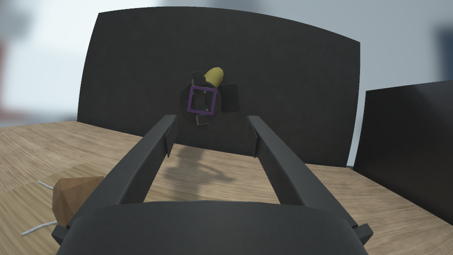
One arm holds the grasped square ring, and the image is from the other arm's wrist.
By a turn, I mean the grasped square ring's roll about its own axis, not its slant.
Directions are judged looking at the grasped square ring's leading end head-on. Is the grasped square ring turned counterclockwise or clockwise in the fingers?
clockwise
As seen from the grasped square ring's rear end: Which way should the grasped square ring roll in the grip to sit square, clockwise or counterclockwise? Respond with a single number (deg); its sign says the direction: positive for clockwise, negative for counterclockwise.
15.7
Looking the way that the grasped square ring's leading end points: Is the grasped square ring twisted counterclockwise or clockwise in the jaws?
counterclockwise
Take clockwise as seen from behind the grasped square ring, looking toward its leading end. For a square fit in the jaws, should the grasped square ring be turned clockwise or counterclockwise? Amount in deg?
clockwise, 15.7 degrees
